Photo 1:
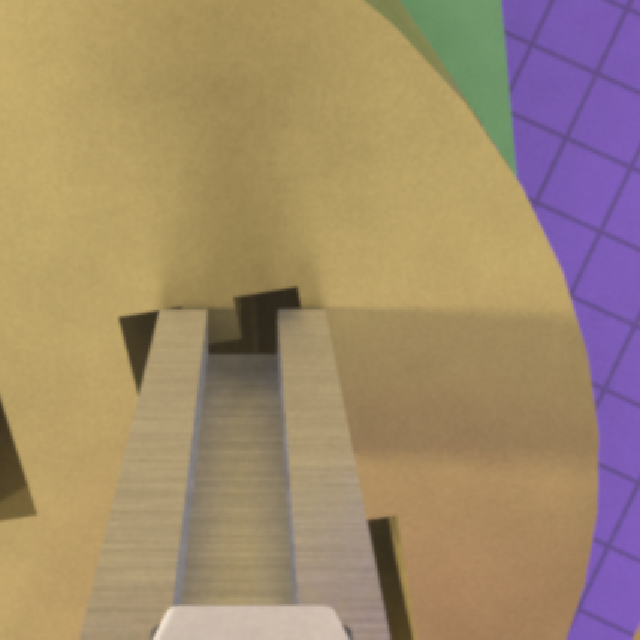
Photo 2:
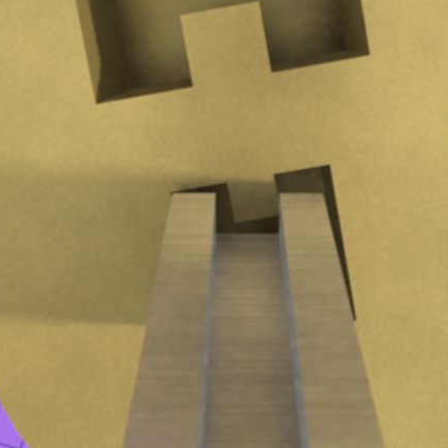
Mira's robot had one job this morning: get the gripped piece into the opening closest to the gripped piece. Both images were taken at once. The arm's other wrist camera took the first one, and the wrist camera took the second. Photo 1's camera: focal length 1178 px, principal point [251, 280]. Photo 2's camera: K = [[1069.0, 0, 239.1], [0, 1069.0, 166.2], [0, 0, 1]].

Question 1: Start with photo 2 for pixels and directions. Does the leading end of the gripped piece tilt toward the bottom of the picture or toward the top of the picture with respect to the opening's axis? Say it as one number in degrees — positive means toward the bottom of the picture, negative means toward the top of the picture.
-9

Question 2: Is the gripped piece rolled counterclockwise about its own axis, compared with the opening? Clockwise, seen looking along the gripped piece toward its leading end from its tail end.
no

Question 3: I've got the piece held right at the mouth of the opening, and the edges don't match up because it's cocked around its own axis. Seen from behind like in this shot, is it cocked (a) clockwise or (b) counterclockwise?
a

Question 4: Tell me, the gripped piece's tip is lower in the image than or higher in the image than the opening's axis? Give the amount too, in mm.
lower, 0.6 mm

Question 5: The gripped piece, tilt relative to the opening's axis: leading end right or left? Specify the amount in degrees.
left, 1°

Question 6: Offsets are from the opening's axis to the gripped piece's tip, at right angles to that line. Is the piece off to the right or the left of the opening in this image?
The left

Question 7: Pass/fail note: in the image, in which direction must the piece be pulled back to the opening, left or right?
Right
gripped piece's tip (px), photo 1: [242, 387]
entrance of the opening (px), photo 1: [224, 379]
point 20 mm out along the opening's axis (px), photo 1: [224, 445]
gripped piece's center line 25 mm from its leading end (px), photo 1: [241, 450]
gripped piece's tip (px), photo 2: [247, 263]
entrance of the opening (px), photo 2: [264, 256]
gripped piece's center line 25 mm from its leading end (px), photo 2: [248, 321]
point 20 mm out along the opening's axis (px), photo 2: [264, 281]
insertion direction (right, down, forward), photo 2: [0.02, -0.13, 0.99]
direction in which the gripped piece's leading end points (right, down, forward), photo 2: [0.00, -0.28, 0.96]
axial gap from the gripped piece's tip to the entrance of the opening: 3.5 mm
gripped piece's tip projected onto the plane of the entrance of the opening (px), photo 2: [247, 259]
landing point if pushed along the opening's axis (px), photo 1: [242, 376]
